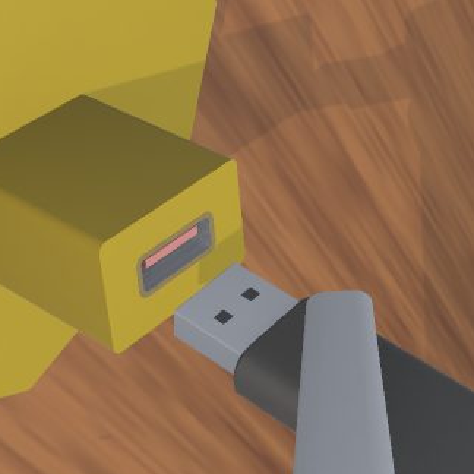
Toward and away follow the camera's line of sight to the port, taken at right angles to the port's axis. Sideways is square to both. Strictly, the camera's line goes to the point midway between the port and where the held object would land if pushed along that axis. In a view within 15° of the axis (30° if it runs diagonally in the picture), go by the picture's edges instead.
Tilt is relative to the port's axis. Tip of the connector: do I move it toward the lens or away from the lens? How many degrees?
Away from the lens, 8°
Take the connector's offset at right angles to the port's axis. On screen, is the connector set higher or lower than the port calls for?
lower
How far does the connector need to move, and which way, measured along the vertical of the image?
3 mm toward the top
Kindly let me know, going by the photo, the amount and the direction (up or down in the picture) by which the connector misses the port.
Down, 3 mm
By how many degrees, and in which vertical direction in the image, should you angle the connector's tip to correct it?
4° down
